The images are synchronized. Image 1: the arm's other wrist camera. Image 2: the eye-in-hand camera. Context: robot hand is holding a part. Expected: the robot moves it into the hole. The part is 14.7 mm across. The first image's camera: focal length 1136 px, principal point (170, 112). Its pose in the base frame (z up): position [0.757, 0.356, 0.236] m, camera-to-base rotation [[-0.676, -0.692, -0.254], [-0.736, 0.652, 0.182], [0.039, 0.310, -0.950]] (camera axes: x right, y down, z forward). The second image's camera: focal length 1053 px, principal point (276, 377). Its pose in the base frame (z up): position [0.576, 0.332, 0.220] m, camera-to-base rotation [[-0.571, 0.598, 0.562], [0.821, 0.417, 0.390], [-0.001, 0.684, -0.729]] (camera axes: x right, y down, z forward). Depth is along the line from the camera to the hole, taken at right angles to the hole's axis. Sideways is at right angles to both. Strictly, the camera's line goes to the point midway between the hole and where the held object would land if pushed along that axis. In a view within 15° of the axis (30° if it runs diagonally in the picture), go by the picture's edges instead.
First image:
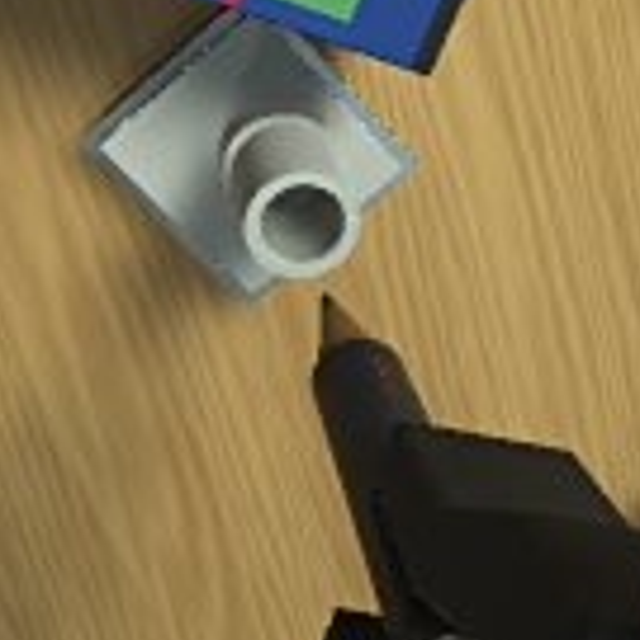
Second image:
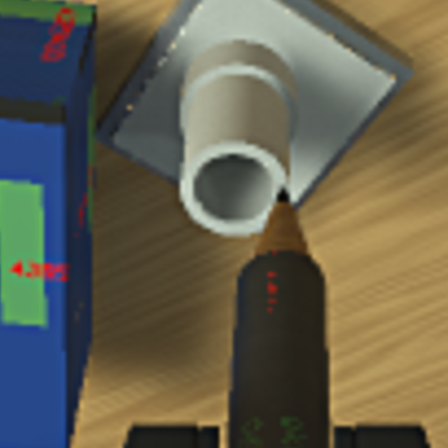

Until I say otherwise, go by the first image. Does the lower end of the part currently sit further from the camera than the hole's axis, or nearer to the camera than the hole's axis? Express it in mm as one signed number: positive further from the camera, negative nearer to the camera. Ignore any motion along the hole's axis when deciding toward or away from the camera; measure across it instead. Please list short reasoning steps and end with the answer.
The first image: leading end at (325, 296), hole at (302, 225)
The second image: leading end at (283, 189), hole at (234, 190)
Let g be the gap along the axis, d the offset away from the first image's camera, and s the offset to the right in the first image
s ≈ -0.5 mm
In the first image it looks 13.2 mm out along the axis: 0.43 g + 0.9 d = 13.2
In the second image it looks -0.7 mm out along the axis: 0.55 g - 0.51 d - 0.67 s = -0.7
Solving: g = 8.1 mm, d = 10.8 mm
Answer: 10.8
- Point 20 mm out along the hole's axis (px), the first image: (320, 274)
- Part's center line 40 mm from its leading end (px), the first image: (373, 420)
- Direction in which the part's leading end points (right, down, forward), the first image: [-0.05, -0.30, 0.95]
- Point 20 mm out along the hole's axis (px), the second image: (231, 252)
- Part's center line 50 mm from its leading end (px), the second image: (279, 373)
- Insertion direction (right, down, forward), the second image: [0.00, -0.68, 0.73]
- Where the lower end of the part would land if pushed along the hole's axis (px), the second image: (283, 166)
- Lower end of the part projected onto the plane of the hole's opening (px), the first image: (317, 276)
